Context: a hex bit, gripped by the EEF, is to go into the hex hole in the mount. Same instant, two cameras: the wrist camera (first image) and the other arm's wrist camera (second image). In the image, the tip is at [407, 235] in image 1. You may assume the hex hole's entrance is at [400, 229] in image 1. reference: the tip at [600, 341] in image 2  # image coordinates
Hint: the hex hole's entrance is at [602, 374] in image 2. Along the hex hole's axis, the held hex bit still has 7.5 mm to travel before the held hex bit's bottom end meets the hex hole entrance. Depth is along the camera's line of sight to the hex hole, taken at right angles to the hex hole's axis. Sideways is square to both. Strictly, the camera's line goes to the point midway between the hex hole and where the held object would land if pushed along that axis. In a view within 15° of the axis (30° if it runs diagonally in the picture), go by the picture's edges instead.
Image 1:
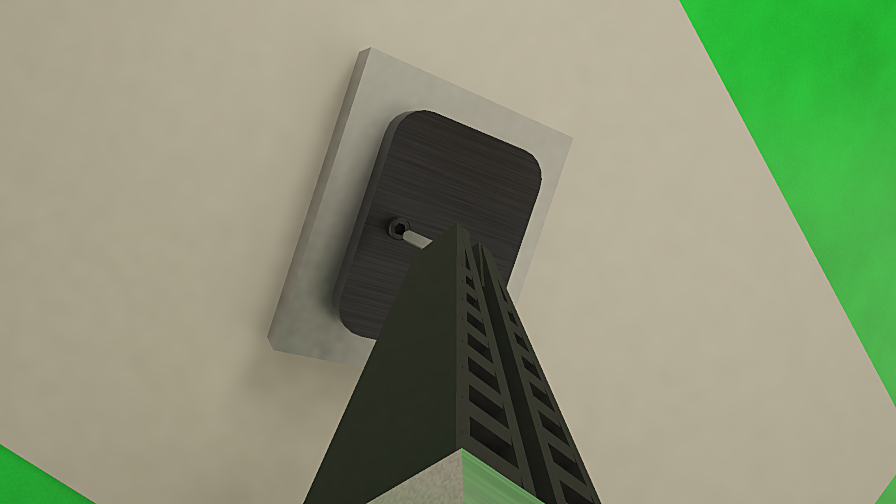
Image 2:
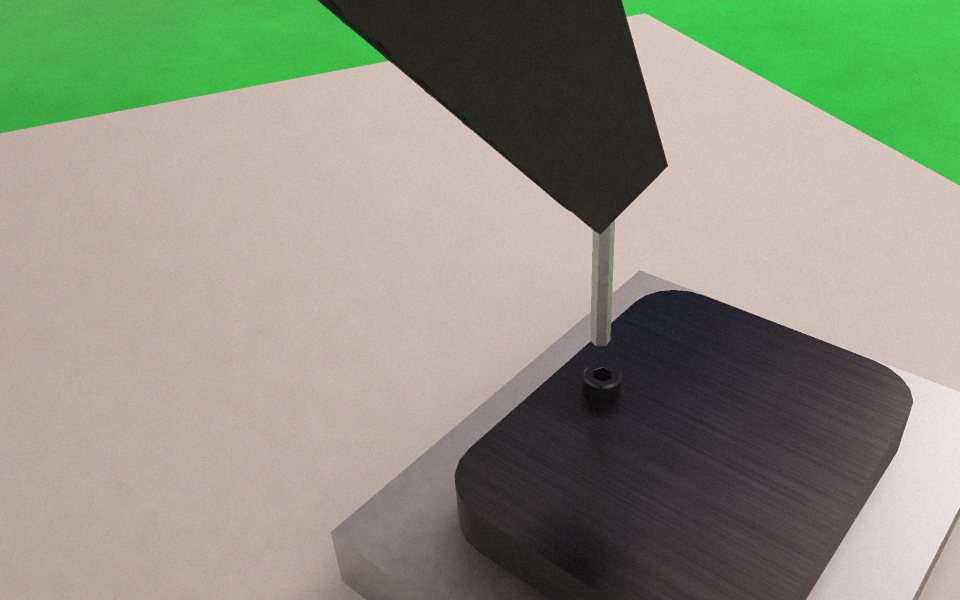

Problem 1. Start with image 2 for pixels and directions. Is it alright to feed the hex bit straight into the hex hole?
Not yet. Twist the hex bit 21° counterclockwise, as seen from its back end. Shift the hex bit 0.6 mm right and 0.5 mm to the far side. Then push it straight in.
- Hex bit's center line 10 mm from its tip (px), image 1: [421, 242]
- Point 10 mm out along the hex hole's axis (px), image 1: [412, 234]
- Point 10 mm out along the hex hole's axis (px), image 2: [604, 327]
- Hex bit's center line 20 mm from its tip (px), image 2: [603, 237]
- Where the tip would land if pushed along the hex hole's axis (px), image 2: [598, 376]
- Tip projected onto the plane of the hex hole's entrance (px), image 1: [398, 231]
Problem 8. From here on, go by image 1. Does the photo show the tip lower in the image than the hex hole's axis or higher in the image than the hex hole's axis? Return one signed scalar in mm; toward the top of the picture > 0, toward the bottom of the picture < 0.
-0.8
